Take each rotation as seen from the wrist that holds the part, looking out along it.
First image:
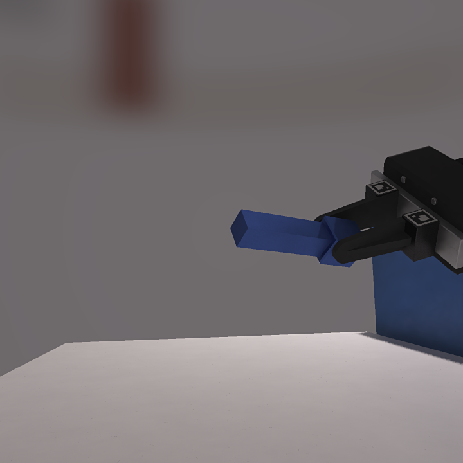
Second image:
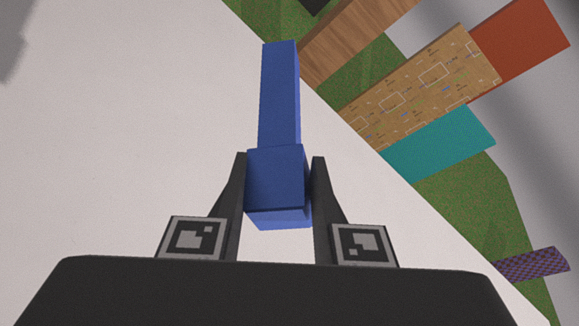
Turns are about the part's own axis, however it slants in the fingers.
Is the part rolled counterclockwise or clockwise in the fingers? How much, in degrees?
counterclockwise, 14°
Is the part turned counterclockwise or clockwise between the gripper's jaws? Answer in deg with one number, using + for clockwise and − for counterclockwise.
-14
